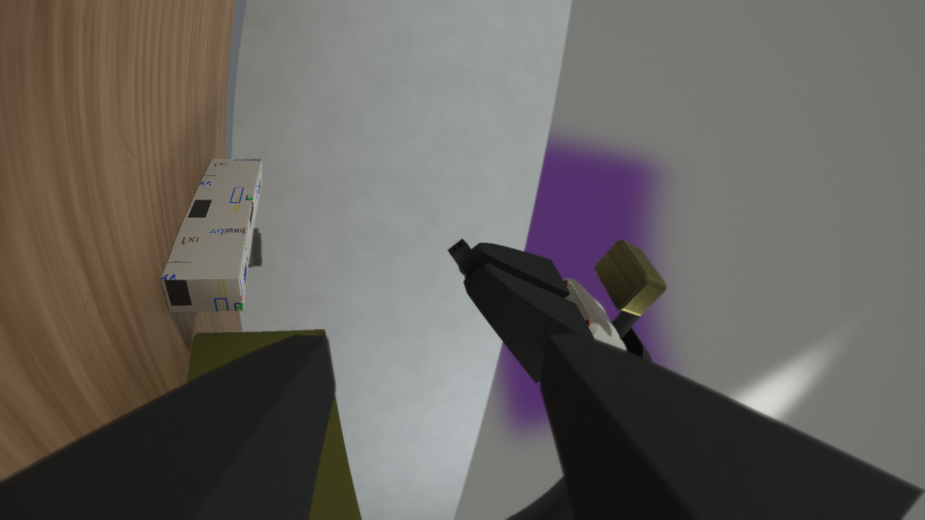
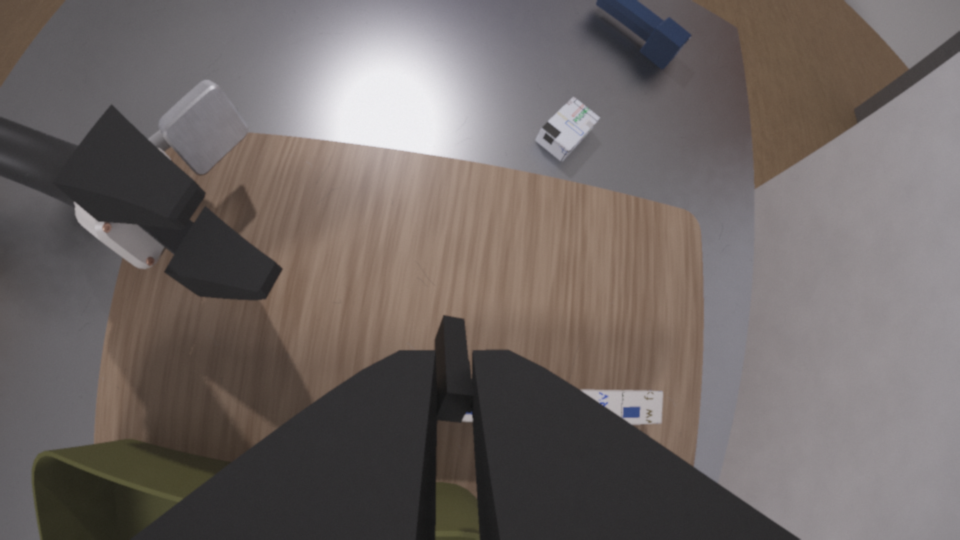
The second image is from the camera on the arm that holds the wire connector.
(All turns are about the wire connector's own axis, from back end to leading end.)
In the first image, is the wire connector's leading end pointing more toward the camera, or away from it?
toward

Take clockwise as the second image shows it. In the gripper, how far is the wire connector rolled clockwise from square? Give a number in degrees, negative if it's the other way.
16
